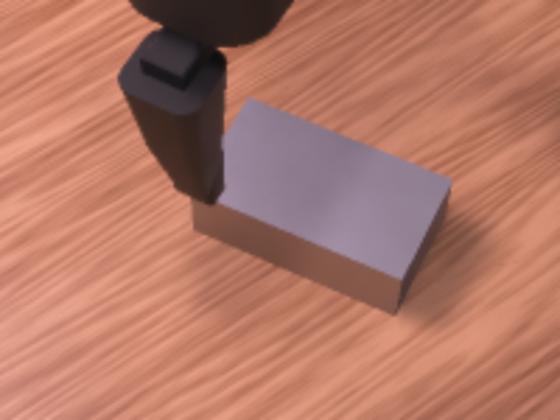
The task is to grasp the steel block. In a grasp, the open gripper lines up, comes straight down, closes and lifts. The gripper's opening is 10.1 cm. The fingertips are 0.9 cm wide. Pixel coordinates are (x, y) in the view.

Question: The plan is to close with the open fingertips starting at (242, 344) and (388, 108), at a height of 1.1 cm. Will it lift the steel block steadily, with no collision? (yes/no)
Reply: yes
